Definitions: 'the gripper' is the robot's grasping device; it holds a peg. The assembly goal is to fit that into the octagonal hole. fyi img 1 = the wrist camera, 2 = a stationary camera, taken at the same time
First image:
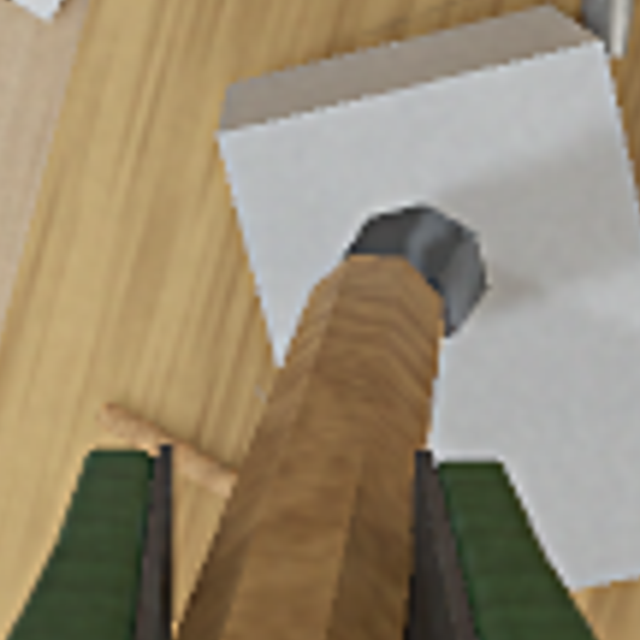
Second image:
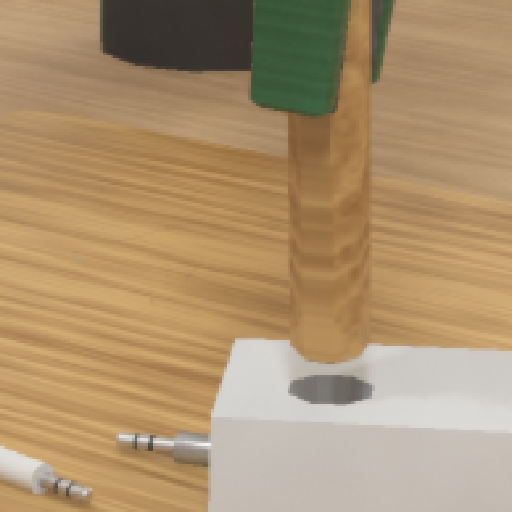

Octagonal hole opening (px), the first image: (413, 275)
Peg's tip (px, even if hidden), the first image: (376, 316)
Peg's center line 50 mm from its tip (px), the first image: (321, 538)
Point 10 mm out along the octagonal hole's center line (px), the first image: (421, 304)
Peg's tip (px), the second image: (330, 348)
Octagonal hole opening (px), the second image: (330, 389)
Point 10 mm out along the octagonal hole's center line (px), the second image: (332, 342)
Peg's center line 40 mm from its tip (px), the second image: (329, 163)
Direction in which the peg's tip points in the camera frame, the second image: [0.11, 0.85, 0.52]
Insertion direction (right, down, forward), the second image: [0.04, 0.91, 0.40]
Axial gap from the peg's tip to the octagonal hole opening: 11 mm
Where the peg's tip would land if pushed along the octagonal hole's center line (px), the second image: (328, 398)
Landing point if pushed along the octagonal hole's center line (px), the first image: (370, 285)

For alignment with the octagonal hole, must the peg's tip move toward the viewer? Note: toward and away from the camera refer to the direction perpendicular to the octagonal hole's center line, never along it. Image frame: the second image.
No

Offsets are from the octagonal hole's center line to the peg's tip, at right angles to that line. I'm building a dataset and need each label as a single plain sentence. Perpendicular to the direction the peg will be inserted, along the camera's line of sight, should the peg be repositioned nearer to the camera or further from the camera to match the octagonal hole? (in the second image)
It should be repositioned further from the camera.

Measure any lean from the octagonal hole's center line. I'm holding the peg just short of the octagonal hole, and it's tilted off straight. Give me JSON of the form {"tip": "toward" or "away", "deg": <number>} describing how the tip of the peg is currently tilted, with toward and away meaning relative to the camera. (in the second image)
{"tip": "away", "deg": 8}

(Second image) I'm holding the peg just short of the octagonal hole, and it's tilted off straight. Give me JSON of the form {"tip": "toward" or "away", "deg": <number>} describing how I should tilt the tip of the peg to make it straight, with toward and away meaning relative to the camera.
{"tip": "toward", "deg": 8}

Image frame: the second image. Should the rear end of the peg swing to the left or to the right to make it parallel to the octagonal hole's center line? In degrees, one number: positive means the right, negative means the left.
2

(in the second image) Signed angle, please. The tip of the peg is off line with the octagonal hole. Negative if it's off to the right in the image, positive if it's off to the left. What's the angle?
-2°
